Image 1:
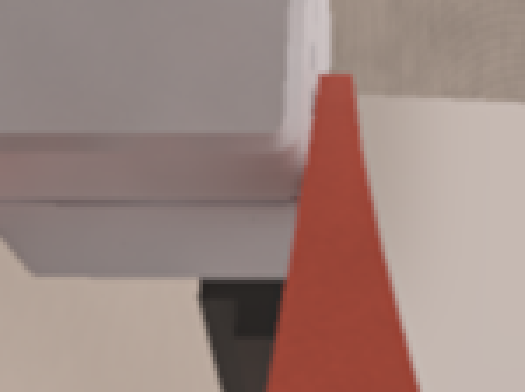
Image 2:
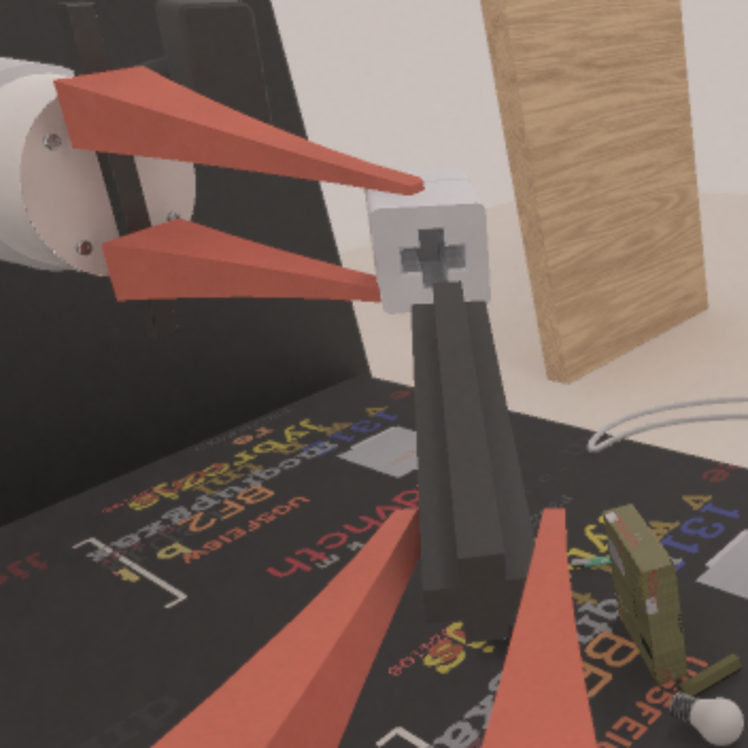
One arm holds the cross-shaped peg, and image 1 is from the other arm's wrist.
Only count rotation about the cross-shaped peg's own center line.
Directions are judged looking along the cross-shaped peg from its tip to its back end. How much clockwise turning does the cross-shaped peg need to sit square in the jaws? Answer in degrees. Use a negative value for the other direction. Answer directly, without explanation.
2
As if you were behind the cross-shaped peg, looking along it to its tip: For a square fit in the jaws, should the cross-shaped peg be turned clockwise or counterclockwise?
counterclockwise
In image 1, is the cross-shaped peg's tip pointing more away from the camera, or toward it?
toward
